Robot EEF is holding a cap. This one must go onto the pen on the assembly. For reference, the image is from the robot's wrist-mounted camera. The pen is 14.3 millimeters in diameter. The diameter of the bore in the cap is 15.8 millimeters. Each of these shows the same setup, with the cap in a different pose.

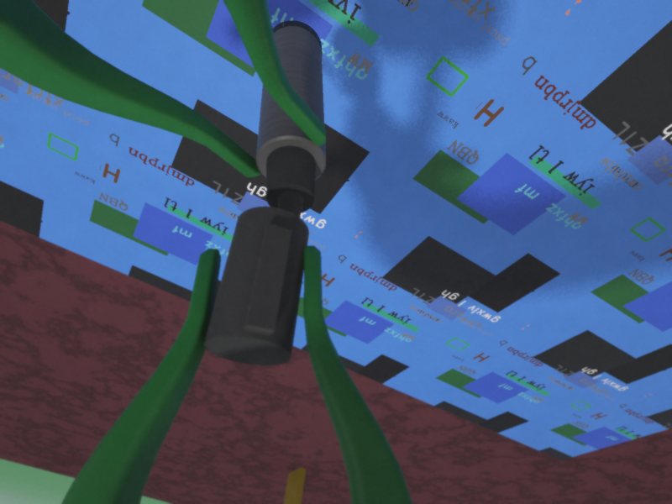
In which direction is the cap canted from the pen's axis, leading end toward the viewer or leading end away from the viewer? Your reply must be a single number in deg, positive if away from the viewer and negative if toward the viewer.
-1
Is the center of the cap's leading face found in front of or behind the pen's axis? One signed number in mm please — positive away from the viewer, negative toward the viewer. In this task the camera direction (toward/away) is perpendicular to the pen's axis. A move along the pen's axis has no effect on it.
-2
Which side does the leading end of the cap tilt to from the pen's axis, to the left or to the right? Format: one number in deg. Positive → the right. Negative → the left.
7
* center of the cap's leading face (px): (273, 228)
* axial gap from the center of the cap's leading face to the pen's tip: 2 mm

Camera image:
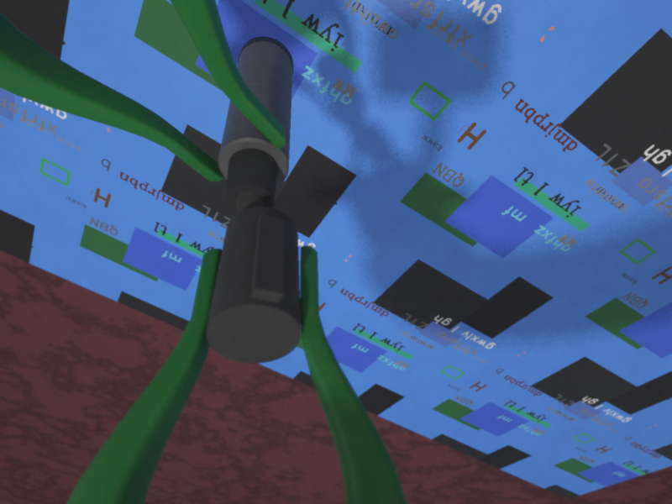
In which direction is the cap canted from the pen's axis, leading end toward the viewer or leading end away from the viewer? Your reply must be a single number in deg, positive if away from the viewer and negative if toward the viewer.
13
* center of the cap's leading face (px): (262, 235)
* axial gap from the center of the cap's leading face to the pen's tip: 3 mm
